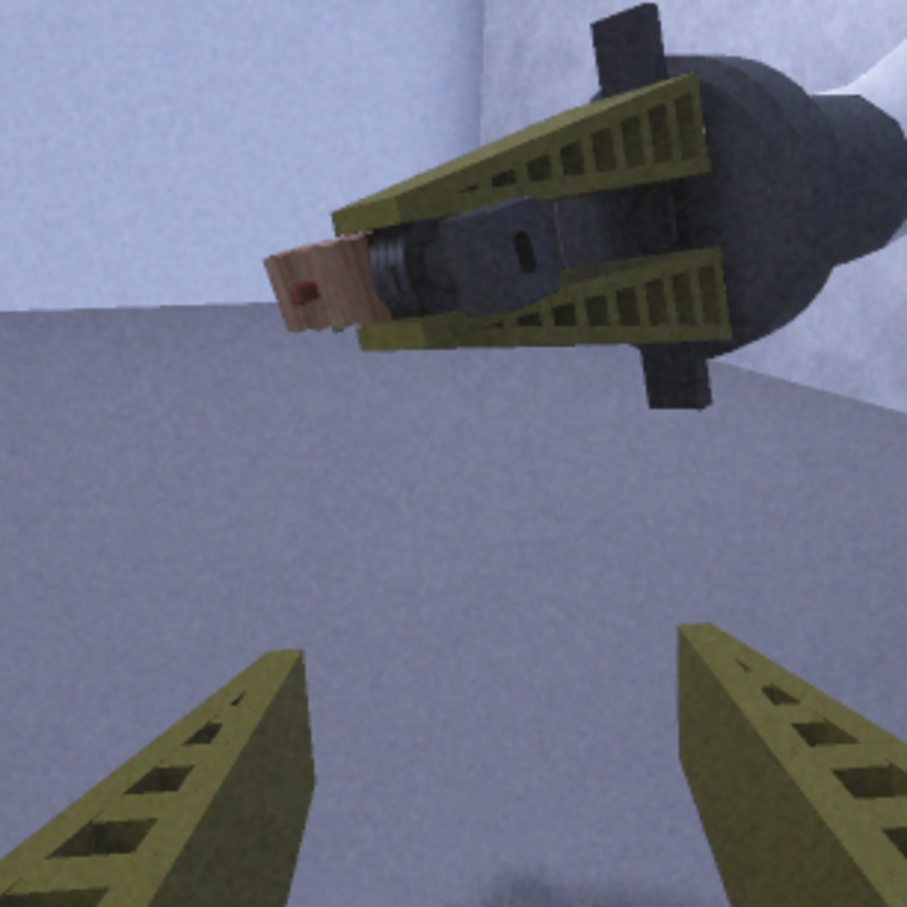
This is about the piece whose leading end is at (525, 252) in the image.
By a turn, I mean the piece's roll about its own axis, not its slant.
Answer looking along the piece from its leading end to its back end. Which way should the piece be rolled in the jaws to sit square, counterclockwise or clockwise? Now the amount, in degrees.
Clockwise, 7°

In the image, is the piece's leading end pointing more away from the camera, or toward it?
Toward

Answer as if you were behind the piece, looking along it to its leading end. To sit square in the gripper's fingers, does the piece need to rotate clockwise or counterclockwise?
Counterclockwise

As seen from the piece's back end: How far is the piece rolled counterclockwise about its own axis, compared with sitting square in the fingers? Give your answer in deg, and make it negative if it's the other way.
-7
